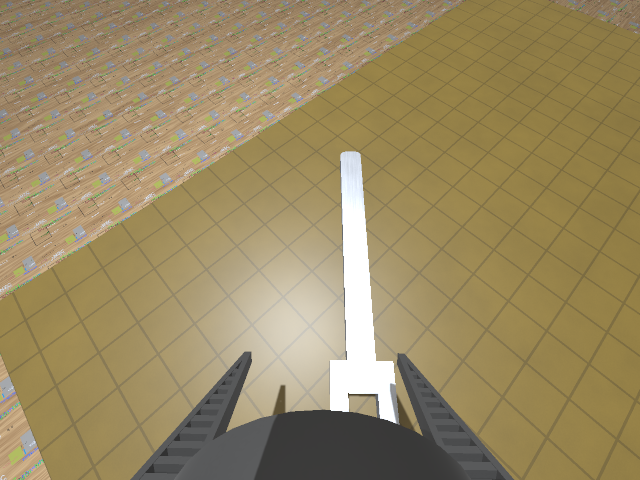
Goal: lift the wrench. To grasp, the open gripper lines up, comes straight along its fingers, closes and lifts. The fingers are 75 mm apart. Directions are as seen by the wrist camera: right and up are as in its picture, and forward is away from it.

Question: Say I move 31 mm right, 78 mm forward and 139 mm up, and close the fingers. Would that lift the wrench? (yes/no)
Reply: no

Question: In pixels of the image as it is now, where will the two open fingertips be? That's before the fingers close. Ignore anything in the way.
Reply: (314, 141) and (409, 141)

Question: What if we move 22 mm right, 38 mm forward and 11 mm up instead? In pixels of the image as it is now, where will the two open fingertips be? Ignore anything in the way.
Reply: (299, 315) and (415, 316)

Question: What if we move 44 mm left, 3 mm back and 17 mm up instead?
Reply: (162, 326) and (311, 328)

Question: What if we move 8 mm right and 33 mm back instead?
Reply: (250, 390) and (439, 393)

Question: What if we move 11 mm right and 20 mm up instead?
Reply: (273, 317) and (419, 318)

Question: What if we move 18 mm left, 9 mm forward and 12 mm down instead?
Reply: (222, 372) and (359, 374)

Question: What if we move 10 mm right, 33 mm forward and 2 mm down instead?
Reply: (280, 337) and (398, 339)

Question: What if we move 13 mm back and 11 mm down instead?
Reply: (244, 391) and (404, 393)
